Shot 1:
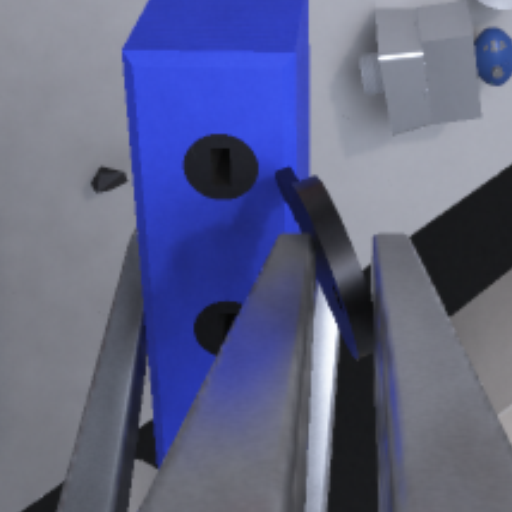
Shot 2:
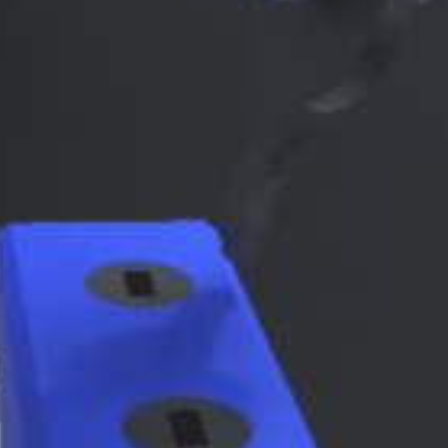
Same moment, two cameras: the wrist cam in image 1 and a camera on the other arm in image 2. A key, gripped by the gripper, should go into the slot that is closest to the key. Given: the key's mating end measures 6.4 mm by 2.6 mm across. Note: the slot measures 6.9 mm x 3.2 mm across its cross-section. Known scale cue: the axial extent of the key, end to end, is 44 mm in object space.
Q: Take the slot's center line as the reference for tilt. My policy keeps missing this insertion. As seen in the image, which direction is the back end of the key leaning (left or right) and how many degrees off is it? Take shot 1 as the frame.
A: Right, 16 degrees
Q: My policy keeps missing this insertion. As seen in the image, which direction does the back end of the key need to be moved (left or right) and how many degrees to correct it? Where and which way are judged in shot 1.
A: Left, 16 degrees
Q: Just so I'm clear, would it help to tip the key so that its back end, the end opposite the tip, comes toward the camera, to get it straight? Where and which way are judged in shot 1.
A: No
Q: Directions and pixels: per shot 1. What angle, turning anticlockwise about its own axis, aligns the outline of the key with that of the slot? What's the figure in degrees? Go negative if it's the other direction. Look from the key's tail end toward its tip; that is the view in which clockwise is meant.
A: -15
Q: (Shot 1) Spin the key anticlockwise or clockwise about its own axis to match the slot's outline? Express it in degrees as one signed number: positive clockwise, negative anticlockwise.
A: 15
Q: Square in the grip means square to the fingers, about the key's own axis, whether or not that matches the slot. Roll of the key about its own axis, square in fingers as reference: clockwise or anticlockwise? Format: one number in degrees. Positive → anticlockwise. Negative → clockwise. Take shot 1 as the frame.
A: 16
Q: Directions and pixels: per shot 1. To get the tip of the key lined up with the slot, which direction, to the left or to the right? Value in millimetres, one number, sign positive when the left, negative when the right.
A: 10.4
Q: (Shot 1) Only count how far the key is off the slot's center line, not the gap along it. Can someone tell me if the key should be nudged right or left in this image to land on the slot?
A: It should be nudged left.
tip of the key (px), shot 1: [283, 178]
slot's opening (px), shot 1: [221, 167]
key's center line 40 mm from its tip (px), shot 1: [351, 295]
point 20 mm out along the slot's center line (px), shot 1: [205, 228]
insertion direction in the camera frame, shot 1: [-0.05, -0.43, 0.90]
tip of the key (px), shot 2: [233, 258]
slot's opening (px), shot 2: [139, 283]
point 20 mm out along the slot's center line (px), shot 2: [145, 109]
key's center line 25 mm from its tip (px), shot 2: [311, 42]
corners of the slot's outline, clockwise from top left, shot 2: [121, 271], [149, 270], [158, 296], [129, 297]
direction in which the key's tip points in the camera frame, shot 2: [-0.34, 0.86, 0.38]
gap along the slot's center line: 3.0 mm
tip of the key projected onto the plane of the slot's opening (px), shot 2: [232, 282]
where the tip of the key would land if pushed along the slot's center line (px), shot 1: [284, 169]
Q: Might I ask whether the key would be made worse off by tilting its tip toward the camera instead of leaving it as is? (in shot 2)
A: Yes
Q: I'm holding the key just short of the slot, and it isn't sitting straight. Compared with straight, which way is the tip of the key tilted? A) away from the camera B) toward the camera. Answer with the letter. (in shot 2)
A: B
